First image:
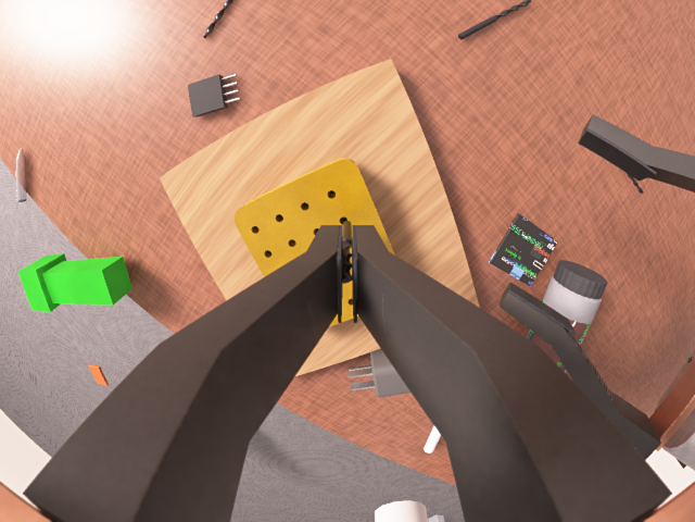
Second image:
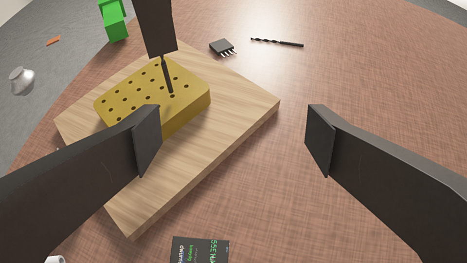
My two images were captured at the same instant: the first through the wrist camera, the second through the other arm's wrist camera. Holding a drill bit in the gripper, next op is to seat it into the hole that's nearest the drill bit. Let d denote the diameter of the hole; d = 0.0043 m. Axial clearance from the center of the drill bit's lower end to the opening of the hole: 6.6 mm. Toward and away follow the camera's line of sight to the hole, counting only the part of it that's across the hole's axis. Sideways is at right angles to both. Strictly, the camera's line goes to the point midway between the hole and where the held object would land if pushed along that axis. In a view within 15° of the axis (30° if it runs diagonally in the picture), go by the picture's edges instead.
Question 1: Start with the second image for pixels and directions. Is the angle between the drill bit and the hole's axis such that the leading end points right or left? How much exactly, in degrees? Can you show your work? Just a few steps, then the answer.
Leading end at (171, 92)
30 mm back along its center line: (163, 62)
If it were straight, that would be at (163, 62)
The difference has a component of 0.0 px left
At about 1.4 px/mm, that's 0.0 / 1.4 = 0.0 mm
Its rear end leans asin(0.0 / 30) = 0° that way
Final answer: 0°
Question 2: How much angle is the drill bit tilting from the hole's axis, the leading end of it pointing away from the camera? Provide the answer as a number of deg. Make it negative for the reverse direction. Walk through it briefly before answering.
Leading end at (171, 92)
30 mm back along its center line: (163, 62)
If it were straight, that would be at (163, 62)
The difference has a component of 0.0 px towards the camera
At about 0.82 px/mm, that's 0.0 / 0.82 = 0.0 mm
Its rear end leans asin(0.0 / 30) = 0° that way
Final answer: 0
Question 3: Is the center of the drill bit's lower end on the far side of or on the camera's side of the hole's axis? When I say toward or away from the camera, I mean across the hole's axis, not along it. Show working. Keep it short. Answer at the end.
The second image: leading end at (171, 92), hole at (172, 96)
The first image: leading end at (347, 224), hole at (343, 220)
Let g be the gap along the axis, d the offset away from the second image's camera, and s the offset to the right in the second image
s ≈ 0.0 mm
In the second image it looks 3.3 mm out along the axis: 0.72 g + 0.7 d = 3.3
In the first image it looks 2.0 mm across the axis (right is positive): -1.0 d = 2.0
Solving: g = 6.5 mm, d = -2.0 mm
Final answer: Camera's side
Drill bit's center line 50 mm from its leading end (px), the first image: (347, 260)
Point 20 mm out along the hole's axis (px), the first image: (343, 231)
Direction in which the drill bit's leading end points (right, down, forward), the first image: [0.00, -0.37, 0.93]
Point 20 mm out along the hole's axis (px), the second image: (167, 78)
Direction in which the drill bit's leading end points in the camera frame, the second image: [0.02, 0.58, 0.81]
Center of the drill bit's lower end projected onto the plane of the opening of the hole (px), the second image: (172, 97)
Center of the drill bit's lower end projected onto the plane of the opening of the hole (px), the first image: (347, 221)
